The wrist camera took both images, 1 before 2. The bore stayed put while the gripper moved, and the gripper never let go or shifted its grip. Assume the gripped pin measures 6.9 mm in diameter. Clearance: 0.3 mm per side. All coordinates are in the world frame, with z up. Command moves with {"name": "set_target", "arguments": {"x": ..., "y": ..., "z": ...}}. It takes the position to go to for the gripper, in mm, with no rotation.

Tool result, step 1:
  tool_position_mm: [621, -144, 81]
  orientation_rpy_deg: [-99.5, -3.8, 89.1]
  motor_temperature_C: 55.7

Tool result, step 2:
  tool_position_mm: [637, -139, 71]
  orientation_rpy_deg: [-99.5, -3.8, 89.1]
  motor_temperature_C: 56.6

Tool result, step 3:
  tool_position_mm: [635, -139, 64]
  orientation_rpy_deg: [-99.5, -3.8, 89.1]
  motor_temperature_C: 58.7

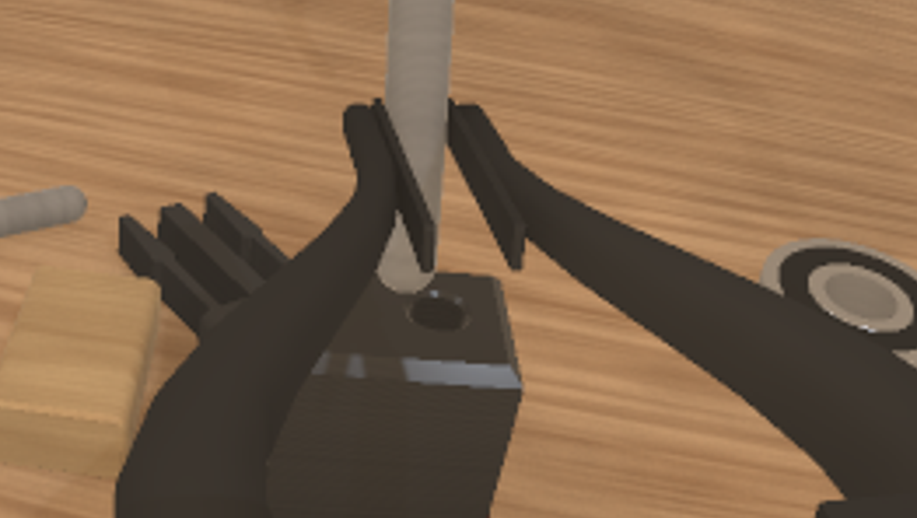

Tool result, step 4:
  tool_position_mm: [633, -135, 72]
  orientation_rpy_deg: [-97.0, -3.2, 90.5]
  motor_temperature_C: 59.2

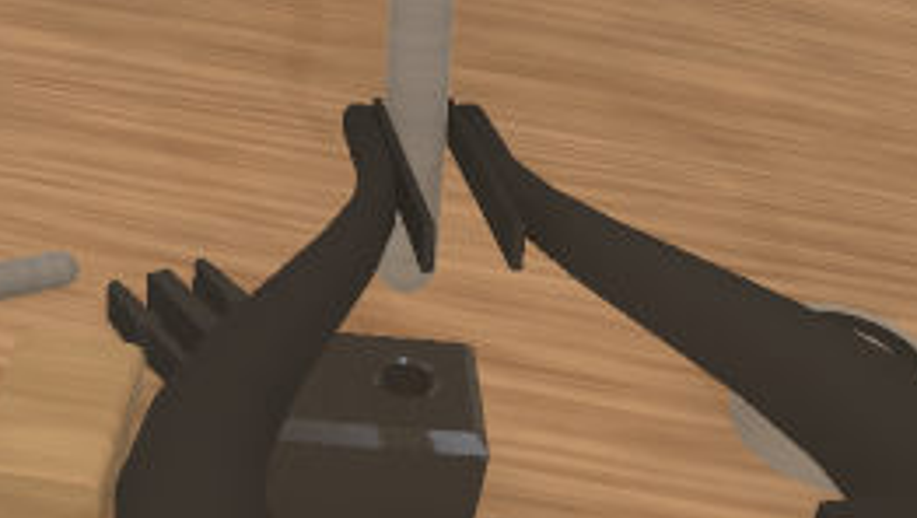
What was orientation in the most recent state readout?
[-97.0, -3.2, 90.5]
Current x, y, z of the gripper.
[633, -135, 72]
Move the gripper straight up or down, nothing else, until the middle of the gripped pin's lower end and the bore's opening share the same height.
{"name": "set_target", "arguments": {"x": 633, "y": -135, "z": 54}}
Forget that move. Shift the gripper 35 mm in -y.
{"name": "set_target", "arguments": {"x": 633, "y": -170, "z": 72}}
